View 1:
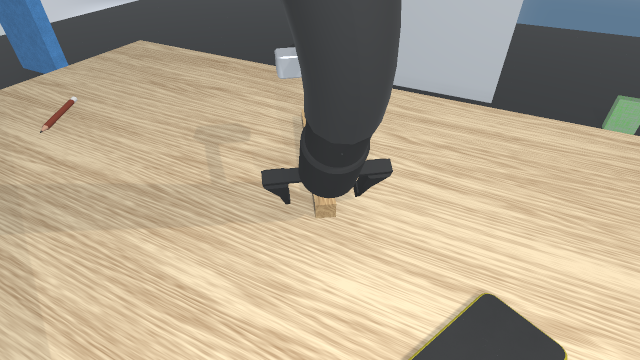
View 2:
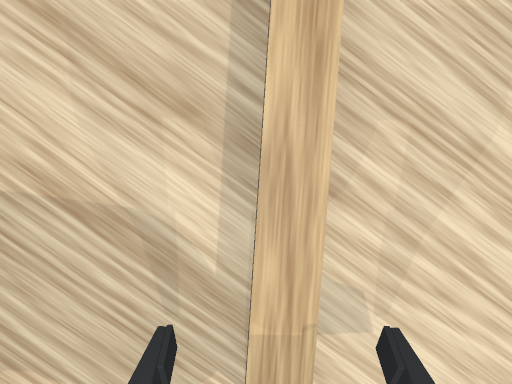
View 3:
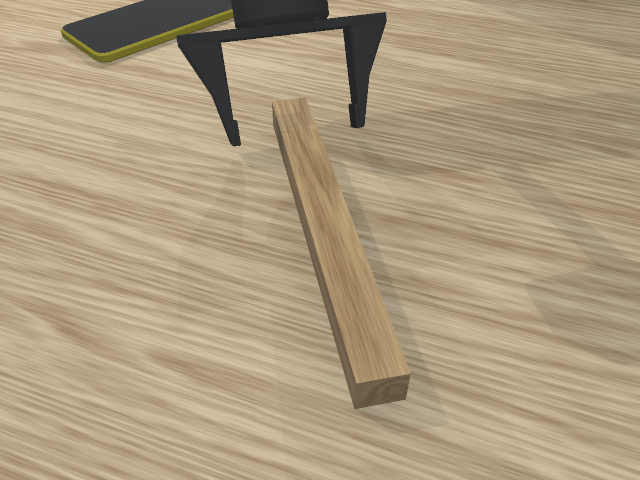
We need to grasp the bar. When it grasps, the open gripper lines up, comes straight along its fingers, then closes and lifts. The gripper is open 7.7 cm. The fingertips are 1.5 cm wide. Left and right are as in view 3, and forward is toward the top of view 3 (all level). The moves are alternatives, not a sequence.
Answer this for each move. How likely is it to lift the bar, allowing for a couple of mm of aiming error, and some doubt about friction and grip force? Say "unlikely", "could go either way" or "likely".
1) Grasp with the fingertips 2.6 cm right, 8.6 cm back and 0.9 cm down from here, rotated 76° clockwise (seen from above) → unlikely
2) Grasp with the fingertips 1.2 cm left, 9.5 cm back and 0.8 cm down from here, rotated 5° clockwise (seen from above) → unlikely
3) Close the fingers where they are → likely
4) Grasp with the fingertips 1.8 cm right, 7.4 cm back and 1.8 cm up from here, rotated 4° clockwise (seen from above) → unlikely
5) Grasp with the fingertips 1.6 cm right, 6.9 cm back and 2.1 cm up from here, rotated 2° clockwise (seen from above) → unlikely
